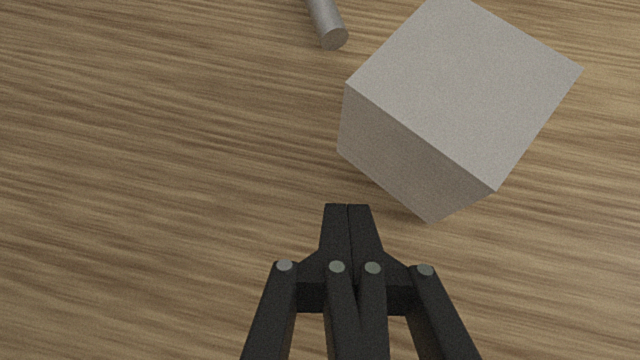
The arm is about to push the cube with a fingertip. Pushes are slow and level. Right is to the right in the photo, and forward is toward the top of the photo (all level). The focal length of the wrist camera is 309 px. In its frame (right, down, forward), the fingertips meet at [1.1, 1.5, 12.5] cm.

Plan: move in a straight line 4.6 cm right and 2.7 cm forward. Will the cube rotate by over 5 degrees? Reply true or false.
true

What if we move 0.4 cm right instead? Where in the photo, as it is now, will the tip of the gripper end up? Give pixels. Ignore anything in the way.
[356, 217]

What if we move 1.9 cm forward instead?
[344, 173]
